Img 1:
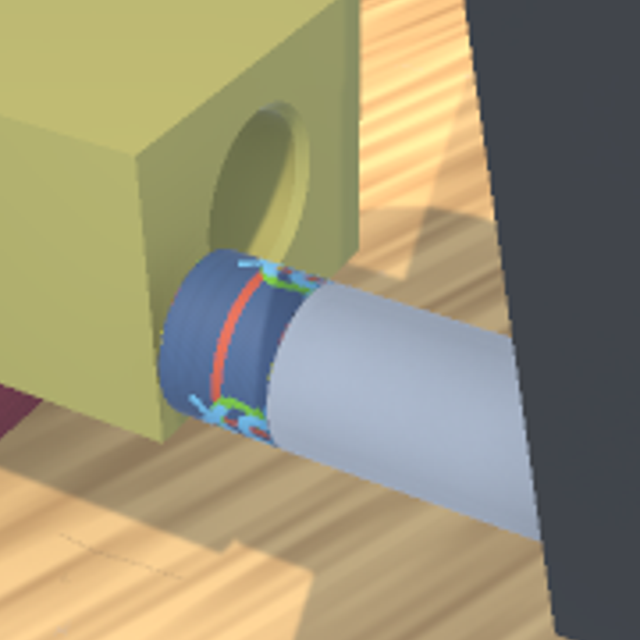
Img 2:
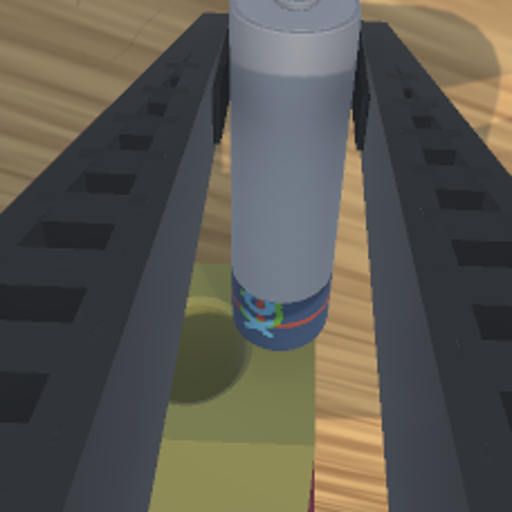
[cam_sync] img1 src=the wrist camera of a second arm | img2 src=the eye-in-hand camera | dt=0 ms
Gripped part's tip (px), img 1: (203, 330)
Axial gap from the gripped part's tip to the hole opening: 2 mm
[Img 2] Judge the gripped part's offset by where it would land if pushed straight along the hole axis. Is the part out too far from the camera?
Yes
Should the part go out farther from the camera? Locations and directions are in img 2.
No
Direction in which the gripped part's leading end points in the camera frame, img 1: [-0.88, -0.34, 0.34]
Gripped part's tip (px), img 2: (280, 308)
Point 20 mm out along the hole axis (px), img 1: (421, 248)
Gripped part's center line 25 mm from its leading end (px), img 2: (285, 212)
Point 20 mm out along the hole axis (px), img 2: (189, 271)
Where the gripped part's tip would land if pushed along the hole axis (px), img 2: (279, 314)
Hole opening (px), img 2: (193, 346)
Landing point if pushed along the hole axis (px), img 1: (190, 326)
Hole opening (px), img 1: (261, 199)
